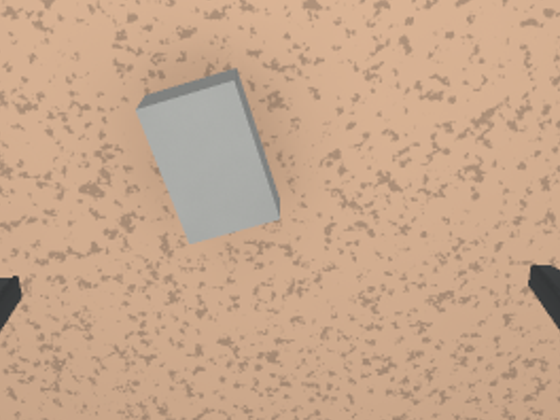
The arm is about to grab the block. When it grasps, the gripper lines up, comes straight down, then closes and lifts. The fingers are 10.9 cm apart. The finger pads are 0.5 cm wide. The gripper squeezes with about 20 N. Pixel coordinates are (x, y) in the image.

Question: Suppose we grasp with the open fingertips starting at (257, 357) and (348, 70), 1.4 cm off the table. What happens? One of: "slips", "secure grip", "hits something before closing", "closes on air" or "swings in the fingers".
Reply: closes on air
